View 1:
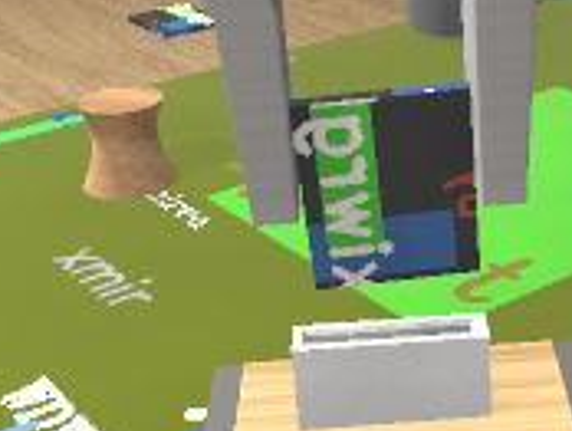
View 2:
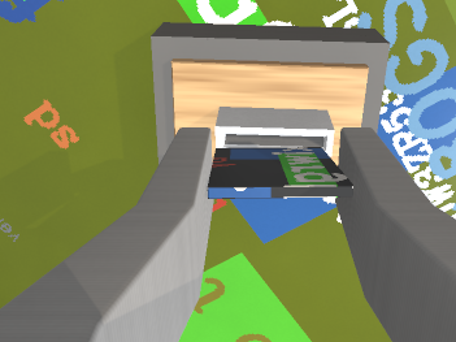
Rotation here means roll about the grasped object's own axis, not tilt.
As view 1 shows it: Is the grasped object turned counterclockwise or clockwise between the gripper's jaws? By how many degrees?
Counterclockwise, 0.2 degrees
